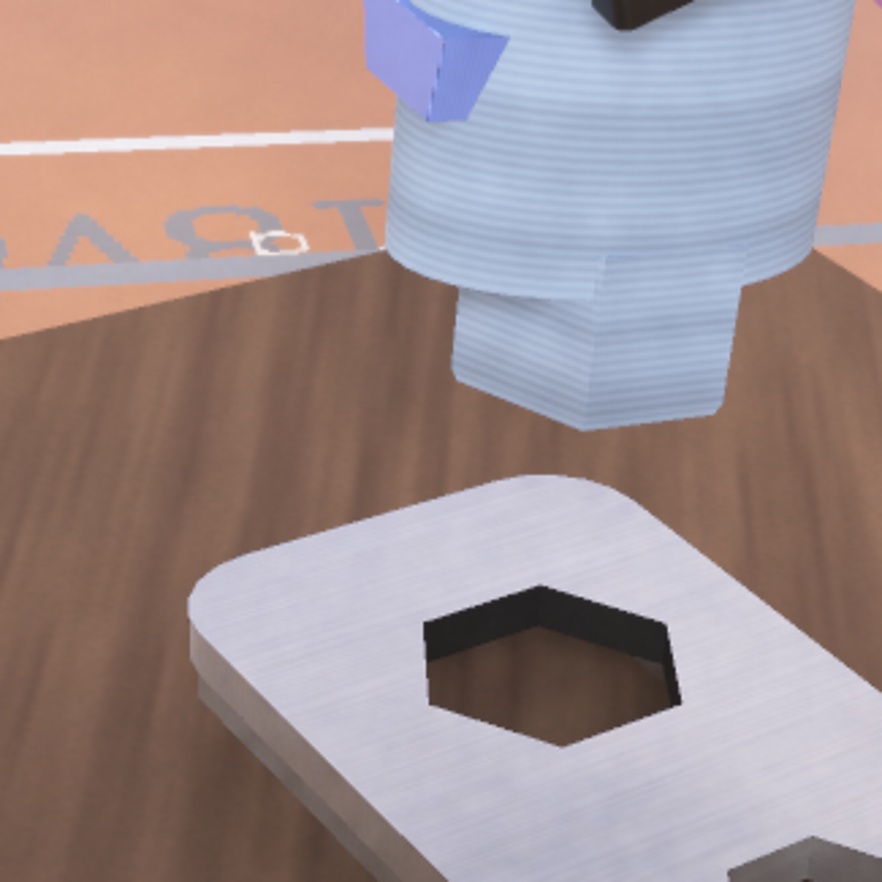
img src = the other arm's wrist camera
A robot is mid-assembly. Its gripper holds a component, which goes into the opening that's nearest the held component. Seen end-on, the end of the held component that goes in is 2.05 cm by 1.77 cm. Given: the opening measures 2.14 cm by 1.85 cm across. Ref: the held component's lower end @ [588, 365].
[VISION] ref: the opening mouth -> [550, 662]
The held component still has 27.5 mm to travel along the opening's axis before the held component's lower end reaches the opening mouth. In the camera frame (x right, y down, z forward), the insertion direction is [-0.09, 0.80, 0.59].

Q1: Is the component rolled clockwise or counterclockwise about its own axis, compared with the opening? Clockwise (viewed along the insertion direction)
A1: Clockwise

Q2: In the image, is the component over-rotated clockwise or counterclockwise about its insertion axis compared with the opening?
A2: clockwise

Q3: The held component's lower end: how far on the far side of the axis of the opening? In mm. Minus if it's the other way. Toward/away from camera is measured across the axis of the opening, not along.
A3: -5.0

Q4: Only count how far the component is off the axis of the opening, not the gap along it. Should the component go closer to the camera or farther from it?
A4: Farther

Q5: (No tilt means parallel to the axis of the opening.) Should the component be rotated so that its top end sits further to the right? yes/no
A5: no

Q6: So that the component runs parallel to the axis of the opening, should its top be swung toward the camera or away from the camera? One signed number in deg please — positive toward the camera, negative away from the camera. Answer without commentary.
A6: 3

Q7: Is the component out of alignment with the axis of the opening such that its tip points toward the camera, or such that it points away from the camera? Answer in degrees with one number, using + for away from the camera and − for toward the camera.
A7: -3
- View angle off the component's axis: 65°
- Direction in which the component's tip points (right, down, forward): [-0.15, 0.83, 0.54]
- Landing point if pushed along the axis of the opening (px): [566, 702]
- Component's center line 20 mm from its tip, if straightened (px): [607, 80]
